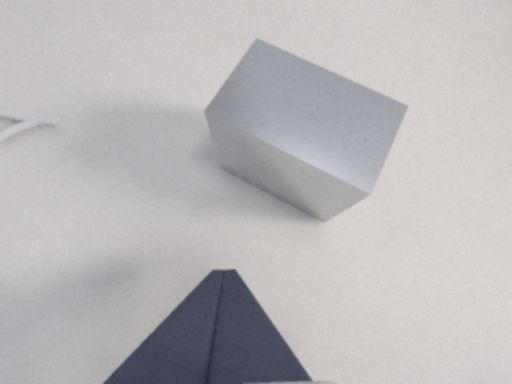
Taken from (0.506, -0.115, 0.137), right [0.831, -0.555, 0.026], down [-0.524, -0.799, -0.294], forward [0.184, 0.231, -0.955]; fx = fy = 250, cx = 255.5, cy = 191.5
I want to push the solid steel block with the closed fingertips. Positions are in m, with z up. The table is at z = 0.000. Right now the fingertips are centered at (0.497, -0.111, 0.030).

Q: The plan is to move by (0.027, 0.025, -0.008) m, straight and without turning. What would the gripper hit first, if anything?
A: Nothing

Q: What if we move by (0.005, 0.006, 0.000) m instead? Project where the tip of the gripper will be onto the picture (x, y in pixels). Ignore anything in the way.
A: (227, 252)

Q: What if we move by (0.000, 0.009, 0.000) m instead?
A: (212, 253)

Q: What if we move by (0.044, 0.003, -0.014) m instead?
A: (299, 215)
